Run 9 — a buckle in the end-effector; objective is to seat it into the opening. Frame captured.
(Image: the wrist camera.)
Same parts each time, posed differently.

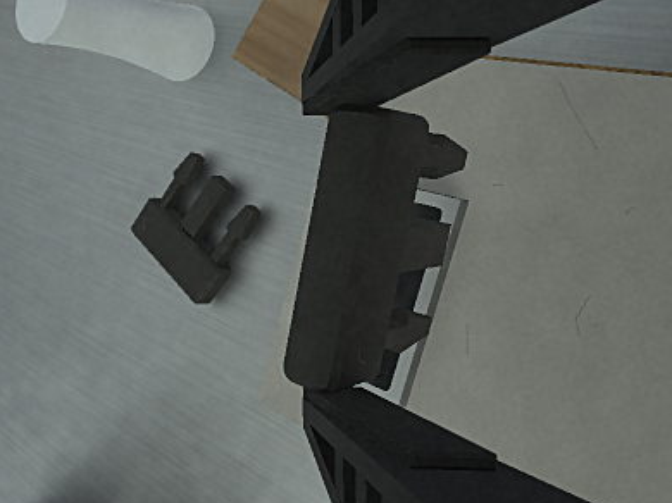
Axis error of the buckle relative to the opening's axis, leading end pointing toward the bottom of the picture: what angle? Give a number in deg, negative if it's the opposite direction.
-3
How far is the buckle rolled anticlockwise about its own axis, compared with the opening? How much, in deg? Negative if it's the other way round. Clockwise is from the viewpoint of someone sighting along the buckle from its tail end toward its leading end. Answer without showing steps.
4
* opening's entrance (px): (400, 297)

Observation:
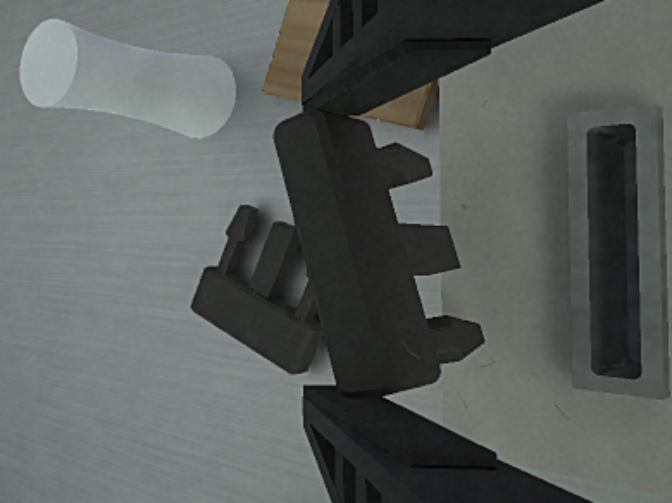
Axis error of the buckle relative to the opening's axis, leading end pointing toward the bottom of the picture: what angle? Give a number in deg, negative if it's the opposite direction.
0
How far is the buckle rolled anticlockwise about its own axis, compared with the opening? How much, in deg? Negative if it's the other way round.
15
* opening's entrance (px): (613, 250)

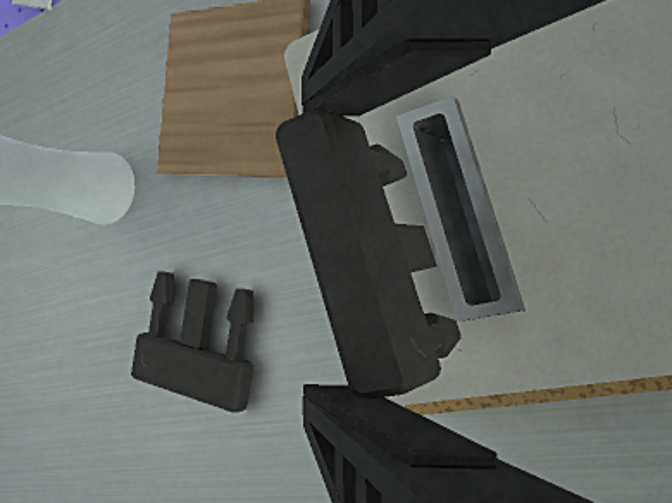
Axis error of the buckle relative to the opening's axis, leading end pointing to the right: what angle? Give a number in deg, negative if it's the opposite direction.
-1
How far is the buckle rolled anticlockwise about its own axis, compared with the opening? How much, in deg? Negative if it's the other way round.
1
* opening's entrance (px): (454, 207)

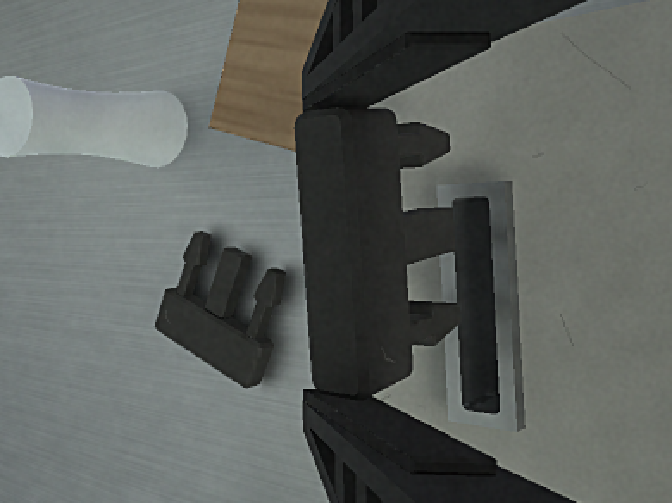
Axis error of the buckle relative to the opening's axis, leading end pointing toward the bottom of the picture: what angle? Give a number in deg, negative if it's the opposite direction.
-4
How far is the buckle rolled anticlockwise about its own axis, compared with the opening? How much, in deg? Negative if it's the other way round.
-1
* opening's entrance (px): (475, 304)

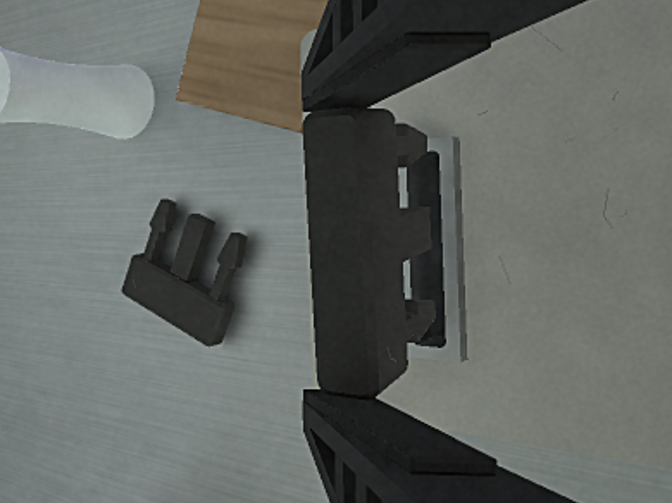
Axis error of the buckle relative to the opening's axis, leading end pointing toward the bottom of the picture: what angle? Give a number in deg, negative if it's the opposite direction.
-5
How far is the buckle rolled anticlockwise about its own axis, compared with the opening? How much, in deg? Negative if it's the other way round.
0
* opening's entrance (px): (425, 249)

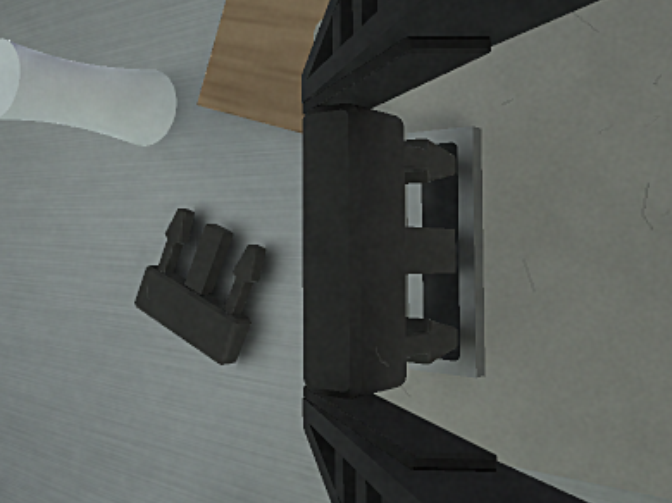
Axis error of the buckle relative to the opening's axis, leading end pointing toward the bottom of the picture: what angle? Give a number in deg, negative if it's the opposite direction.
0
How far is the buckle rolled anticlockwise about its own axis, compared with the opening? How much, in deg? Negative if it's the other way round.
0
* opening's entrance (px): (440, 250)
